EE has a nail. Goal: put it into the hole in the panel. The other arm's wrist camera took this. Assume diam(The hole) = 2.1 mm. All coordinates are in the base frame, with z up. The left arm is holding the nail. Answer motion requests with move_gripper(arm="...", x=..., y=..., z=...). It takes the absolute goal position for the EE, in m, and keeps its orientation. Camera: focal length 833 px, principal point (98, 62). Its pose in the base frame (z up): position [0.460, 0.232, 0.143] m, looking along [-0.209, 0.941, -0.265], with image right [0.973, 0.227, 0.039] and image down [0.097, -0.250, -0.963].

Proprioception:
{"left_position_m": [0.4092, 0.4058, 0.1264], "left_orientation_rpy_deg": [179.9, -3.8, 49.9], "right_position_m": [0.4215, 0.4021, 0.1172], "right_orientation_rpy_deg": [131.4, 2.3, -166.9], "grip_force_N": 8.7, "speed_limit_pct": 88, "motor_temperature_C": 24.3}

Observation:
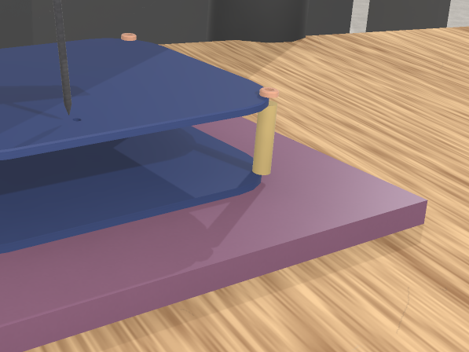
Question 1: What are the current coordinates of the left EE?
[0.4092, 0.4058, 0.1264]
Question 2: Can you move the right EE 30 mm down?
move_gripper(arm="right", x=0.4215, y=0.4021, z=0.0872)
